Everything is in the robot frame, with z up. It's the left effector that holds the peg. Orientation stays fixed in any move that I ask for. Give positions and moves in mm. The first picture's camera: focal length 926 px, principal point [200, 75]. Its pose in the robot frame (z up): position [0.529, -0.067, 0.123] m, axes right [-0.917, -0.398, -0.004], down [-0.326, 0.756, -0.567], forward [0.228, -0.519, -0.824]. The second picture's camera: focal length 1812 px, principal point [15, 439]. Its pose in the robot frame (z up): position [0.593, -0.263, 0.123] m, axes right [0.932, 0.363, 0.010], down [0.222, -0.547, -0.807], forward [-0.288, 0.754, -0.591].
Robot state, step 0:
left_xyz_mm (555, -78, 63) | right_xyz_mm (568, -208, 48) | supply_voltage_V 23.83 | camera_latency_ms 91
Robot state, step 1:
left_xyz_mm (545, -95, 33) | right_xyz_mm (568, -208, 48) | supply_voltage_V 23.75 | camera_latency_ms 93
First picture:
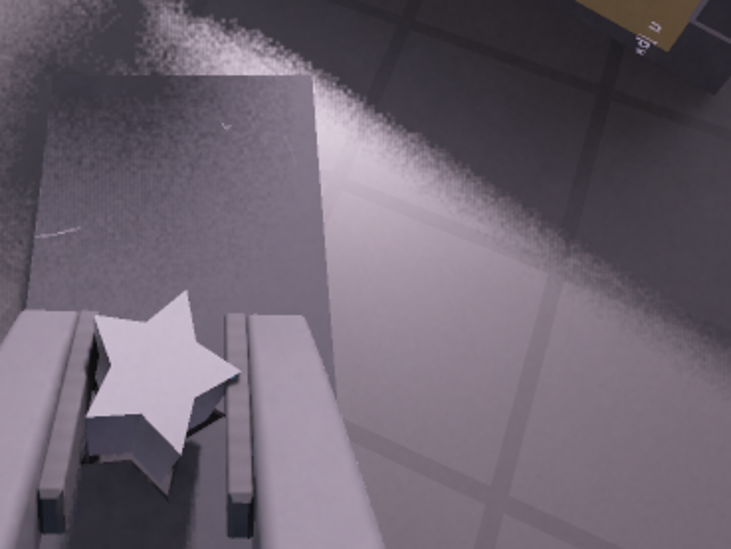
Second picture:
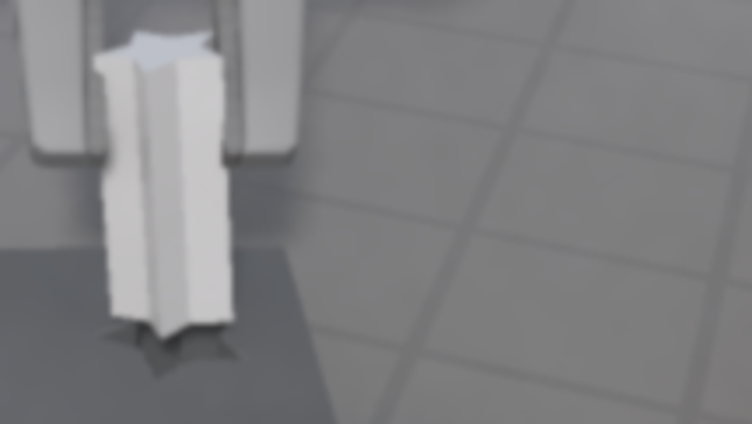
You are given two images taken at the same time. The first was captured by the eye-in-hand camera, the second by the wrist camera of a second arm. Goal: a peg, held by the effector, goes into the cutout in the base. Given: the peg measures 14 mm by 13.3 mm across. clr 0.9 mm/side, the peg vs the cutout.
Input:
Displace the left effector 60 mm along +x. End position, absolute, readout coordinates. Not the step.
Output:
(605, -95, 33)

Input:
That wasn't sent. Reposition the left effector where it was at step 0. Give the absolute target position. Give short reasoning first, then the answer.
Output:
Now at (545, -95, 33)
Move by (10, 17, 30)
x: 545 + 10 = 555
y: -95 + 17 = -78
z: 33 + 30 = 63
So: (555, -78, 63)

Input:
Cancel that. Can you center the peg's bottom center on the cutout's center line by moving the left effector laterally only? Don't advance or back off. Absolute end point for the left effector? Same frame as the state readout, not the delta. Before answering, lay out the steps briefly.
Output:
Now at (545, -95, 33)
Move by (0, -1, 0)
x: 545 + 0 = 545
y: -95 - 1 = -96
z: 33 + 0 = 33
So: (545, -96, 33)

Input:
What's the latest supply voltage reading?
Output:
23.75 V
